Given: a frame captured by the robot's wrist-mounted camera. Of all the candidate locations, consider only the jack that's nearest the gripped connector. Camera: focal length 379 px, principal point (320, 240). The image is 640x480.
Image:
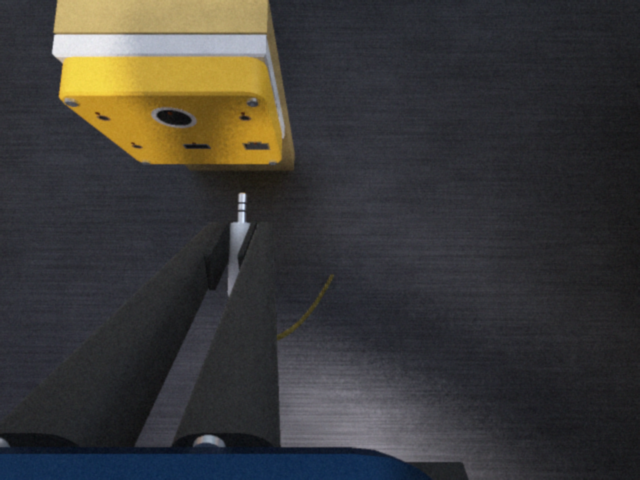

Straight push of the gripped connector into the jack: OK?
Yes. It's lined up and straight, so guide it straight in.
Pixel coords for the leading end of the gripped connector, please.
(242, 193)
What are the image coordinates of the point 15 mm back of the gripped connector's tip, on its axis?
(241, 226)
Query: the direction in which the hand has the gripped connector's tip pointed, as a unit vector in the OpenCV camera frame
[0.00, -0.99, 0.16]
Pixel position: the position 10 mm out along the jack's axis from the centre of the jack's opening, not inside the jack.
(244, 138)
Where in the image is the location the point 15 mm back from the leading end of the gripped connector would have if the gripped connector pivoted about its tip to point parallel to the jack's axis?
(241, 226)
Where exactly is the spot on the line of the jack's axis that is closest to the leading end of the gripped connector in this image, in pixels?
(242, 193)
